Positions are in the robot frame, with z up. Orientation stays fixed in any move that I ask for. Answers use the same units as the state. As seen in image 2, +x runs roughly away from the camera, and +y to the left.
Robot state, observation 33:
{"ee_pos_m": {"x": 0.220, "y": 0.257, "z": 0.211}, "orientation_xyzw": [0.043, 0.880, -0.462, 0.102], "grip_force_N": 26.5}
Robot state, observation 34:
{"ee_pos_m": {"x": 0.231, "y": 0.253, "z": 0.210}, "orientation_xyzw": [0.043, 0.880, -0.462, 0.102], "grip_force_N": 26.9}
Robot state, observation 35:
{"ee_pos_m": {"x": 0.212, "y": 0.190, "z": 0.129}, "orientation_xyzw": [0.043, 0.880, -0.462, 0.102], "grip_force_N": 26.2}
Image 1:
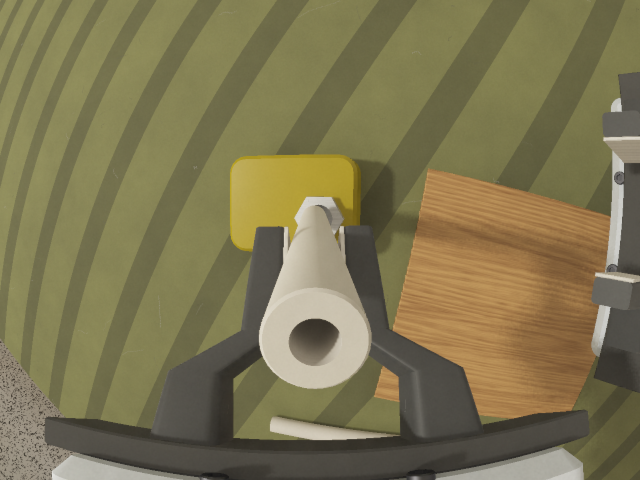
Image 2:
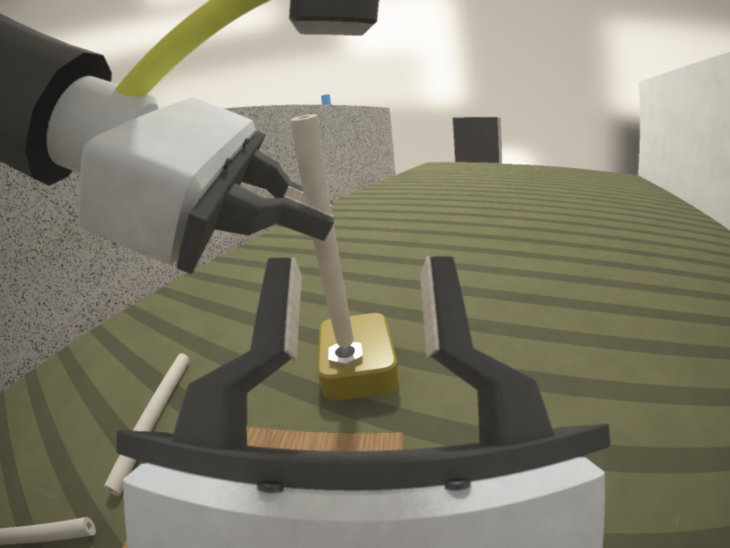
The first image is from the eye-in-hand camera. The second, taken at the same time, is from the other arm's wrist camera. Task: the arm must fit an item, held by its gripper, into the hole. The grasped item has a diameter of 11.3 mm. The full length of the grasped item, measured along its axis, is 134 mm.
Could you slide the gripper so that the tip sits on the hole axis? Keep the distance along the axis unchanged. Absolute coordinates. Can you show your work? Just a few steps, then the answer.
Now at {"x": 0.212, "y": 0.190, "z": 0.129}
Move by {"x": 0.000, "y": 0.001, "z": 0.000}
x: 0.212 + 0.000 = 0.212
y: 0.190 + 0.001 = 0.191
z: 0.129 + 0.000 = 0.129
Answer: {"x": 0.212, "y": 0.191, "z": 0.129}
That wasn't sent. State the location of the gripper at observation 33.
{"x": 0.220, "y": 0.257, "z": 0.211}
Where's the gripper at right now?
{"x": 0.212, "y": 0.190, "z": 0.129}
